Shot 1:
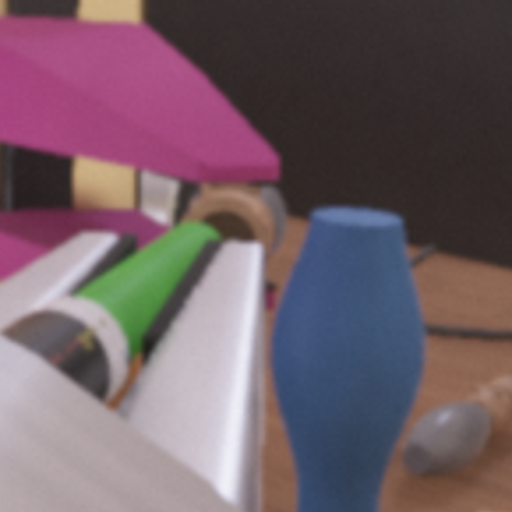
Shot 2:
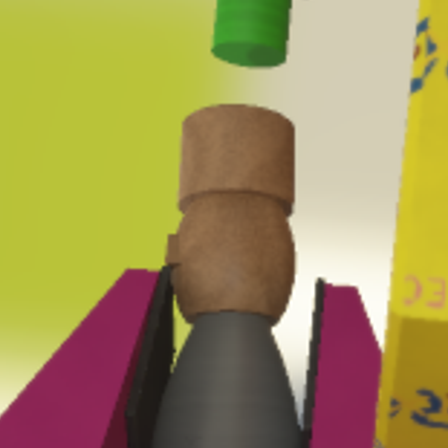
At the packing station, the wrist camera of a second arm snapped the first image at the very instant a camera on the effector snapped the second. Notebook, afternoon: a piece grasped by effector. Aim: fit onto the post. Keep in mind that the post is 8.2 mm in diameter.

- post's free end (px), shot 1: [194, 254]
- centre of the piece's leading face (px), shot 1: [223, 242]
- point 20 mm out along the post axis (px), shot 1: [222, 231]
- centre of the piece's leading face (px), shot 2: [239, 126]
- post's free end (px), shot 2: [249, 55]
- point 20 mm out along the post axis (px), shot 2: [230, 233]
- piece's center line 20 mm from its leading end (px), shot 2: [232, 302]
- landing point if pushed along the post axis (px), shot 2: [245, 62]
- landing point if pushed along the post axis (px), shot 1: [213, 251]
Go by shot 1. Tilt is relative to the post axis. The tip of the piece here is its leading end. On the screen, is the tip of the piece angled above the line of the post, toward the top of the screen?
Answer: Yes
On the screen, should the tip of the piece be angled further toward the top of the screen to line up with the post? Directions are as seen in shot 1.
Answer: No
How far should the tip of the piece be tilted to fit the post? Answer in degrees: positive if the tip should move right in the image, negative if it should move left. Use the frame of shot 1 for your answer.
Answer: -7°
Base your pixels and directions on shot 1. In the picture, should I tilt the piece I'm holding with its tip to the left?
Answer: Yes
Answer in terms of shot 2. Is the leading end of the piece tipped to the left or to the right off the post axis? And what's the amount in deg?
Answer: 3° left
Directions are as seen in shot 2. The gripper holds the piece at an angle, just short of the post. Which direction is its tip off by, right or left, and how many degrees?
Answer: Left, 3 degrees
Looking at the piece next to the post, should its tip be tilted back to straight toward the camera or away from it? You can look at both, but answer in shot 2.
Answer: Its tip should be tilted back toward the camera.
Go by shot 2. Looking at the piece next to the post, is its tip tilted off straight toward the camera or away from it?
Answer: Its tip is tilted off away from the camera.
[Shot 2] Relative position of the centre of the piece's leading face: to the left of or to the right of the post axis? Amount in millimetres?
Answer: 0.3 mm left
